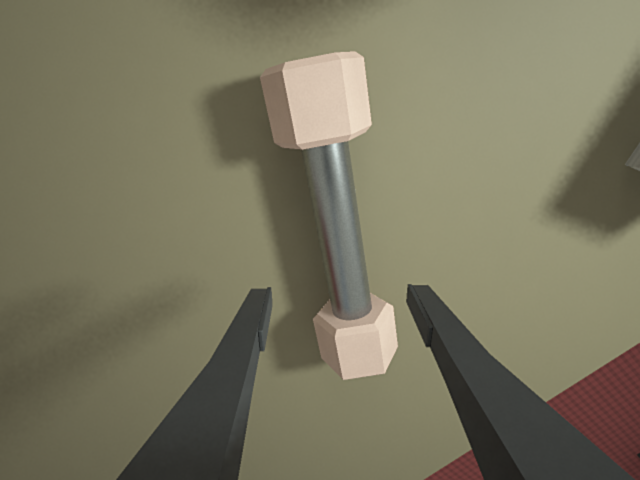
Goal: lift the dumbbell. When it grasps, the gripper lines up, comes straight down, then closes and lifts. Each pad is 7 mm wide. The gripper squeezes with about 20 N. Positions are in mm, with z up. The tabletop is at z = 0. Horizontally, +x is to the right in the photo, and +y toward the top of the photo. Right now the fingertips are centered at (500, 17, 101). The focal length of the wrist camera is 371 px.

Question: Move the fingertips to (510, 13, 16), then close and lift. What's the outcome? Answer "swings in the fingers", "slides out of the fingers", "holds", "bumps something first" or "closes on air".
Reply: holds

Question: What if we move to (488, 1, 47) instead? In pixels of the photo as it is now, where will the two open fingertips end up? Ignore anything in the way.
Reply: (259, 266) and (353, 264)

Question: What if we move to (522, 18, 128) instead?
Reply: (339, 343) and (506, 339)

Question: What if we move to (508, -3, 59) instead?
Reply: (298, 286) and (396, 283)

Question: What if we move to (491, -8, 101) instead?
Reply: (250, 356) and (375, 352)

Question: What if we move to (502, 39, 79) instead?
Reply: (278, 215) and (400, 212)

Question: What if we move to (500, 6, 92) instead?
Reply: (275, 310) and (398, 307)

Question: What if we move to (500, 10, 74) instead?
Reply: (279, 277) and (389, 275)
